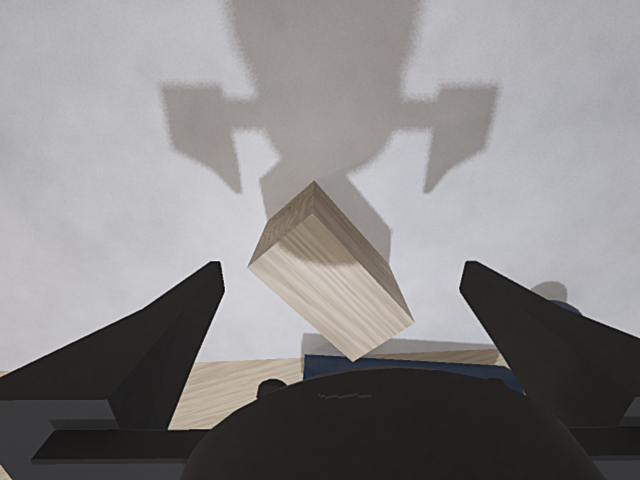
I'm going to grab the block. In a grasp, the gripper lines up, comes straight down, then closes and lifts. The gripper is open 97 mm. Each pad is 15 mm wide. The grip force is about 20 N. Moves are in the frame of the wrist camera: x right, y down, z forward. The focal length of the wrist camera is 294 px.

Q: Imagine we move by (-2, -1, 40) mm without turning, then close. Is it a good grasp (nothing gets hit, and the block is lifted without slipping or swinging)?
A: Yes.

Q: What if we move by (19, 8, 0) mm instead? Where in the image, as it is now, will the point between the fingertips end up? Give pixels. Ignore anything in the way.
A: (389, 295)

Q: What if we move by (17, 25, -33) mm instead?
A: (410, 375)

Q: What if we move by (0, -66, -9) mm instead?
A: (344, 101)

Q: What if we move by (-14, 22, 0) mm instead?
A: (308, 330)

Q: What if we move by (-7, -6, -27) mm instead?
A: (328, 265)

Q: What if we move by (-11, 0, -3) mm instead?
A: (314, 276)
